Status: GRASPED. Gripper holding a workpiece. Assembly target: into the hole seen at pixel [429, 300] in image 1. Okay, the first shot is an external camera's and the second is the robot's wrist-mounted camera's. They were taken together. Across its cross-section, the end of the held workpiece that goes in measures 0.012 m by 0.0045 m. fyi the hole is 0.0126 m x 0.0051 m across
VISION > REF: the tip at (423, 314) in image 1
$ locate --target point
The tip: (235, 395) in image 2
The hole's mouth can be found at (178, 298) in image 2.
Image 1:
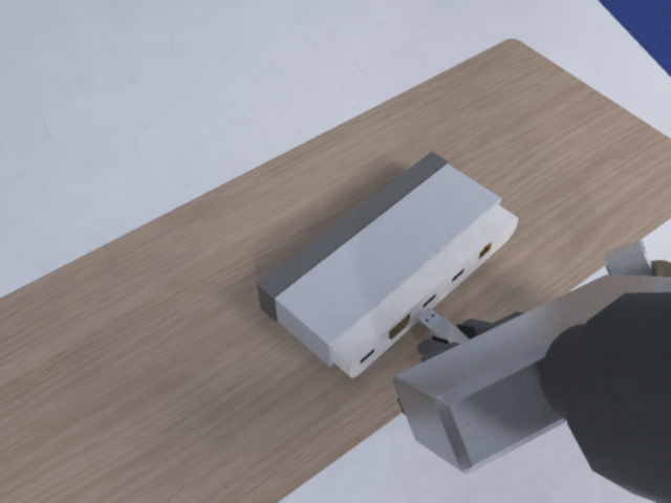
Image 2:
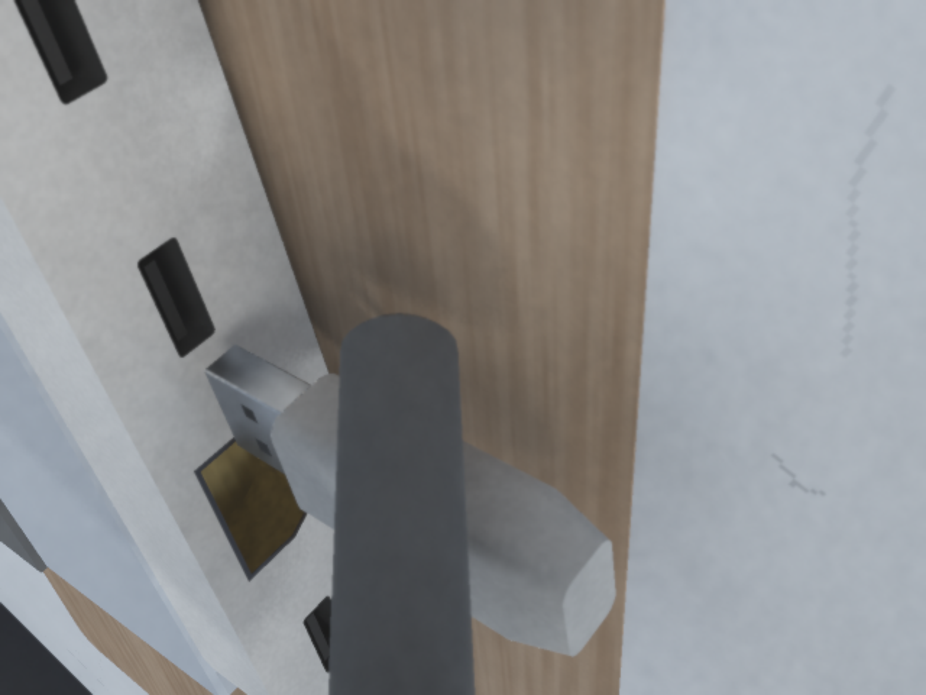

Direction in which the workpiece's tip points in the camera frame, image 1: [-0.65, -0.59, 0.49]
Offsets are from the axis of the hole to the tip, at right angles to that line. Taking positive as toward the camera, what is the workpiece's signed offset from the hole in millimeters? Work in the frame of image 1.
+6.1 mm
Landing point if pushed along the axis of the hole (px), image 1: (418, 310)
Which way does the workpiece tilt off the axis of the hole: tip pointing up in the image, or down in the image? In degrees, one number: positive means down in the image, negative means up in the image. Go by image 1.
-4
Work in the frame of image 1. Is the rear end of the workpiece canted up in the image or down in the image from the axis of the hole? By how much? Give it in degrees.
Down, 4°
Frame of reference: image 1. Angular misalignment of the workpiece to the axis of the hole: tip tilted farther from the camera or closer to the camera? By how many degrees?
Farther, 2°
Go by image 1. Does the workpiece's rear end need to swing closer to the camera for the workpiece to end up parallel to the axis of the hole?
No
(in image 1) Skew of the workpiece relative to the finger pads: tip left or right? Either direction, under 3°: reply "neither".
Left
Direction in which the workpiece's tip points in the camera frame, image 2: [-0.77, -0.35, 0.52]
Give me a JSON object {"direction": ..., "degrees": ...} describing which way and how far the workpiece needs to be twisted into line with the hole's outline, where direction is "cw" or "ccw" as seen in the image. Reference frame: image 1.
{"direction": "cw", "degrees": 2}
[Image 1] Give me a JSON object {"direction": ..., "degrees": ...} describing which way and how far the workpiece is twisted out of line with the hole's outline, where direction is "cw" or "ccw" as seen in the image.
{"direction": "ccw", "degrees": 2}
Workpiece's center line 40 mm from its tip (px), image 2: (543, 572)
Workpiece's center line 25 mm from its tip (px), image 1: (451, 339)
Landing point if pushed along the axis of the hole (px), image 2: (209, 382)
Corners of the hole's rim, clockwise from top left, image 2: (135, 262), (175, 234), (216, 331), (180, 359)
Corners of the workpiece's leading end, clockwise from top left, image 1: (416, 317), (430, 307), (429, 310), (416, 321)
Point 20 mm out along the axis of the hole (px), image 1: (453, 318)
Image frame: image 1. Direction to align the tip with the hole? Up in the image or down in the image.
Up
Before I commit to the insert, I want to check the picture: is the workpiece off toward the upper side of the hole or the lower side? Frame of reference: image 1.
It's off toward the lower side in the picture.
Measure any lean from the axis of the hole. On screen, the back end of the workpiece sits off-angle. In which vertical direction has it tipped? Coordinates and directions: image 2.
Down
